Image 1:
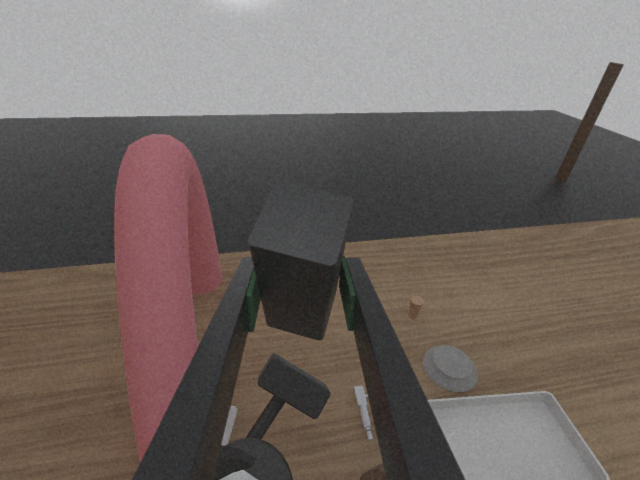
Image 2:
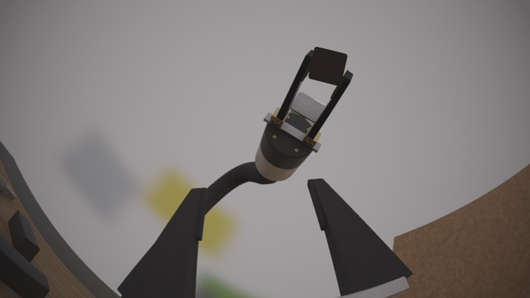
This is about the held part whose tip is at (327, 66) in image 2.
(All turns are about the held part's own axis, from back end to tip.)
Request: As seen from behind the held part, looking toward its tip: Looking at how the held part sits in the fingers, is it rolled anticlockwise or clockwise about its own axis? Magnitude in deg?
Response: 17° clockwise
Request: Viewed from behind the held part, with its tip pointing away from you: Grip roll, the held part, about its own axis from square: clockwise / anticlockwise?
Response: clockwise
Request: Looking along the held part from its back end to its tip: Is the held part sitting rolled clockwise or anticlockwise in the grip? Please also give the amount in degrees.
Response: 17° clockwise
